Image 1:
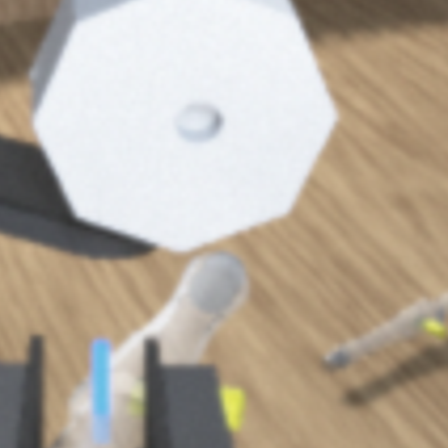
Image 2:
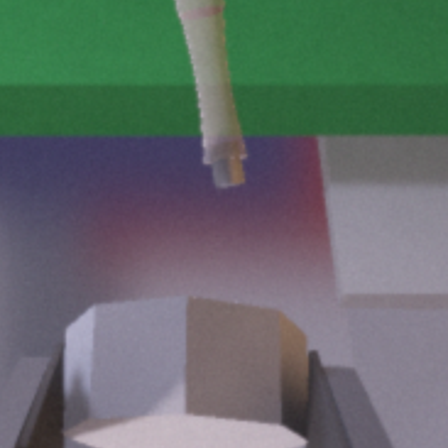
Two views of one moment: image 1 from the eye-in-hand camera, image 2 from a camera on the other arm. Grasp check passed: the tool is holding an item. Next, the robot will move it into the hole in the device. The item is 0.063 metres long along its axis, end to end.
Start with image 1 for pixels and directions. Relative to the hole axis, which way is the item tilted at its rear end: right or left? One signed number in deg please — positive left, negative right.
16
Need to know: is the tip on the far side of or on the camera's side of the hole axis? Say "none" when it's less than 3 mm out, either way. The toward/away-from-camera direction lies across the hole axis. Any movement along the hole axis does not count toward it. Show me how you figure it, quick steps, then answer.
Image 1: tip at [224, 272], hole at [199, 123]
Image 2: tip at [230, 185], hole at [189, 335]
Let g be the gap along the axis, d the offset away from image 1's camera, and s the offset to the right in image 1
s ≈ -1.5 mm
In image 1 it looks 18.7 mm out along the axis: 0.43 g + 0.9 d + 0.01 s = 18.7
In image 2 it looks 27.9 mm out along the axis: 0.96 g - 0.06 d - 0.26 s = 27.9
Solving: g = 29.1 mm, d = 6.9 mm
Answer: Far side
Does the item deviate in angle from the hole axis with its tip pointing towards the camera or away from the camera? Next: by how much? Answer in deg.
15° away
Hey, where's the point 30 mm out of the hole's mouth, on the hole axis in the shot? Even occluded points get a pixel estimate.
[225, 226]
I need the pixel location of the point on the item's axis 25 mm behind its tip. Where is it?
[174, 341]
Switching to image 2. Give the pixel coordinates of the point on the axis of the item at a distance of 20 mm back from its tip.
[212, 79]
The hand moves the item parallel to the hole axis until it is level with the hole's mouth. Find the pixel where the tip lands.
[229, 336]
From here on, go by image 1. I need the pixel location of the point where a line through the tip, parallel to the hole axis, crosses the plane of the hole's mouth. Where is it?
[199, 169]
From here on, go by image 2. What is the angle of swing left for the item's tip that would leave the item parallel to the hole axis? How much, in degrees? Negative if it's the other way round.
10
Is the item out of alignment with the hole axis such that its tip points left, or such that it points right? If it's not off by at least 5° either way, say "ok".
Right
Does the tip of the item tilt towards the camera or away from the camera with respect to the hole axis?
Away
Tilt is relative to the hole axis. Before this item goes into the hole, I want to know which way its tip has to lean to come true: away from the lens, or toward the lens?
Toward the lens
